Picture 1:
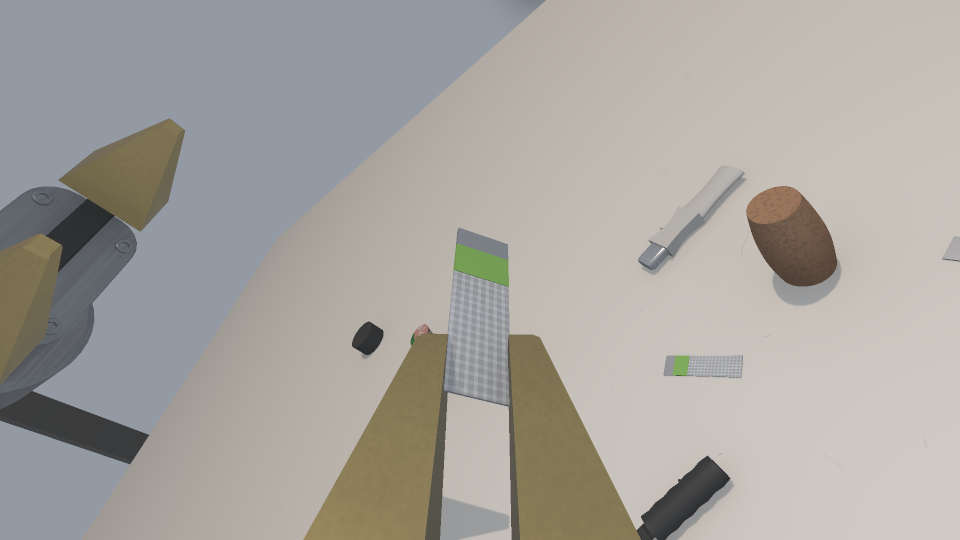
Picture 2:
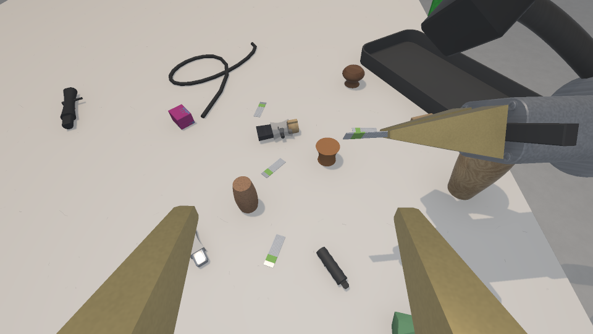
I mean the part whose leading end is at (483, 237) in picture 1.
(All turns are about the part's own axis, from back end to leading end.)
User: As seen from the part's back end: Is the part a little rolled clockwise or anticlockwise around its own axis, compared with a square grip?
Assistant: Clockwise
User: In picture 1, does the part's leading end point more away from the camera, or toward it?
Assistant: Away
